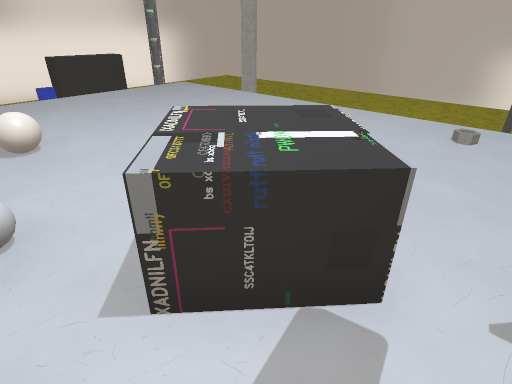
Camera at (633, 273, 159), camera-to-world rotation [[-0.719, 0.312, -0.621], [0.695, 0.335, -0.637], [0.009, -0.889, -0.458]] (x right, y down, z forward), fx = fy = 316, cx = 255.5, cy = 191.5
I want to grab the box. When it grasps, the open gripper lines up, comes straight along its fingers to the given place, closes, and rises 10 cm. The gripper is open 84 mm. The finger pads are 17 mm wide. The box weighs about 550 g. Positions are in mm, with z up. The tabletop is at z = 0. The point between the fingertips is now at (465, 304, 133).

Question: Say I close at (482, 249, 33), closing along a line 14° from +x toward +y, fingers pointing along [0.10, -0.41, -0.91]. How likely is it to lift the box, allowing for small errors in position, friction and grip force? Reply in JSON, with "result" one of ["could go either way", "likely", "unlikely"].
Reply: {"result": "unlikely"}
